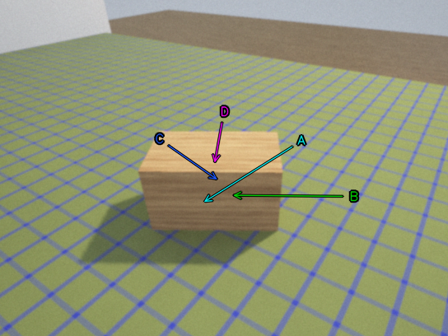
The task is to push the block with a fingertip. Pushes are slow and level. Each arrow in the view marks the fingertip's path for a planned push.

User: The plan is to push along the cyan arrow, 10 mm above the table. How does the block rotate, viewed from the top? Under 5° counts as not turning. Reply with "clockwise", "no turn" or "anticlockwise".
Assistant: clockwise
